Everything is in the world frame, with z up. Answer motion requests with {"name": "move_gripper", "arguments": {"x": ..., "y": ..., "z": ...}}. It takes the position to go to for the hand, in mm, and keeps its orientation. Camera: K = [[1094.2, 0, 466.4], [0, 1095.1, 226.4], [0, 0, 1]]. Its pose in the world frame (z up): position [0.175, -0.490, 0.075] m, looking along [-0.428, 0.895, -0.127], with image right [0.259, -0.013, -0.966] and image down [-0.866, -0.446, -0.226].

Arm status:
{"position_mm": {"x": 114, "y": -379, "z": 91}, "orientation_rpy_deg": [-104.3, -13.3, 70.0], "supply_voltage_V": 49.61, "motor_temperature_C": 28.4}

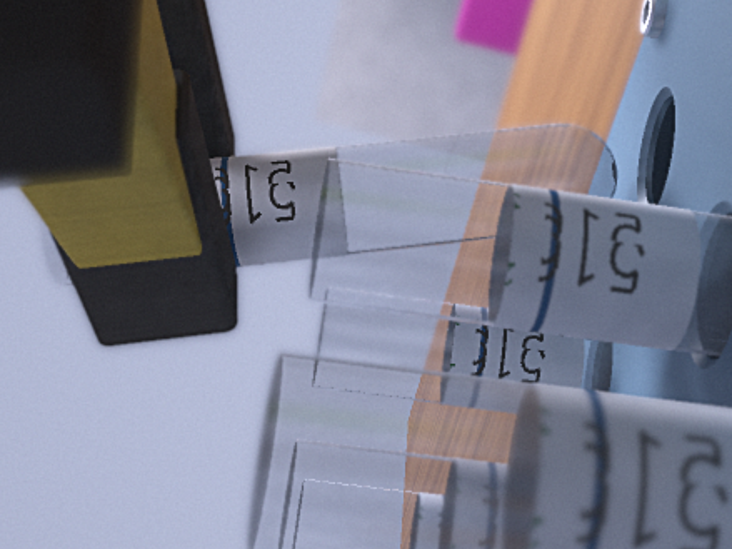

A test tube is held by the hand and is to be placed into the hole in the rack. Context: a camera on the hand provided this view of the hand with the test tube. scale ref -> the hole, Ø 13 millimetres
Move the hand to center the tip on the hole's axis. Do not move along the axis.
{"name": "move_gripper", "arguments": {"x": 118, "y": -381, "z": 91}}
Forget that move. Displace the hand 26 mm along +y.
{"name": "move_gripper", "arguments": {"x": 114, "y": -353, "z": 91}}
